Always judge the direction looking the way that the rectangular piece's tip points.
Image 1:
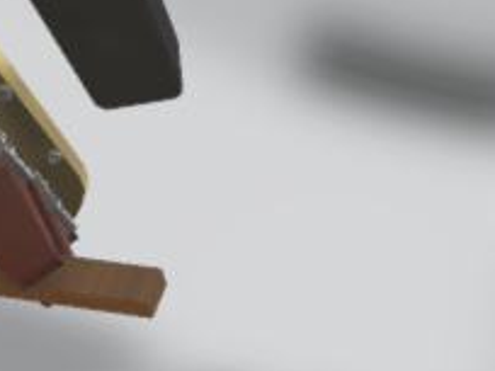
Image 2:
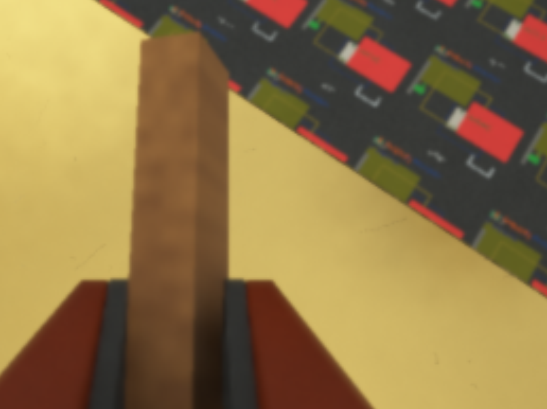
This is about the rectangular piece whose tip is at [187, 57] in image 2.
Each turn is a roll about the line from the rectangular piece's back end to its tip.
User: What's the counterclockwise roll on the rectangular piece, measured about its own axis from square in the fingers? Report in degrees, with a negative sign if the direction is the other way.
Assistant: 19
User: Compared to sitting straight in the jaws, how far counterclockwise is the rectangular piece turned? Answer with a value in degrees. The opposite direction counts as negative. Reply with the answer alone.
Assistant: 19
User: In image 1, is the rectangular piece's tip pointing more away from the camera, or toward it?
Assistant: Toward
